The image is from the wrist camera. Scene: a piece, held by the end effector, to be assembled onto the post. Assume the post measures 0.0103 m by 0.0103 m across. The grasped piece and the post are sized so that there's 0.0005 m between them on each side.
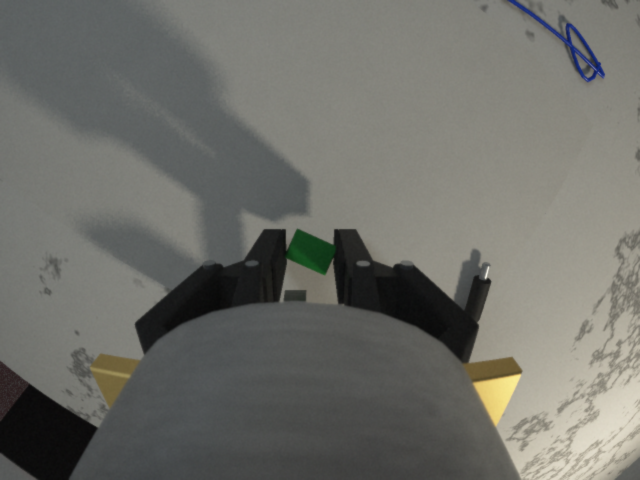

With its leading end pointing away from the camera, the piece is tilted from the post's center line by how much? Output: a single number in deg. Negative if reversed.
-23

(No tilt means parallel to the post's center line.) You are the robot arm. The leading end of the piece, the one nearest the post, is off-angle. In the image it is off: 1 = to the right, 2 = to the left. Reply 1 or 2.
2

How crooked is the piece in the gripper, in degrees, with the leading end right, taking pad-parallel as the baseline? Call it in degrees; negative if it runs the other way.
-24

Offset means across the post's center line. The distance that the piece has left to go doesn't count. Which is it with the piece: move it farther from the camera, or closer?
Move it closer to the camera, 5.0 mm.

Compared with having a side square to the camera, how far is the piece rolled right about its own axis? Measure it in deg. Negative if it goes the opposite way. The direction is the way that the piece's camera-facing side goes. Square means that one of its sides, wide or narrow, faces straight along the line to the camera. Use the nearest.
4

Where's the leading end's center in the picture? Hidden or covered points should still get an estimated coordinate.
(303, 265)

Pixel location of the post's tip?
(295, 295)

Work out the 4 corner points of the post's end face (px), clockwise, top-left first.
(284, 289), (306, 289), (305, 301), (283, 301)

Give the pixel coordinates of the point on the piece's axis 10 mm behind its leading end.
(312, 245)

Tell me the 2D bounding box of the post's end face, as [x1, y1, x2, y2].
[283, 289, 306, 301]

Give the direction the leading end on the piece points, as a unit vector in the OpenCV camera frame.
[-0.41, 0.91, -0.06]

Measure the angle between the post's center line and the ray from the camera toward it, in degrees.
59

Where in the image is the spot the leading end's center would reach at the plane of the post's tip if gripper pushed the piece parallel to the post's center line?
(304, 289)

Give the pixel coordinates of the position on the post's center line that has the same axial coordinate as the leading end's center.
(294, 270)
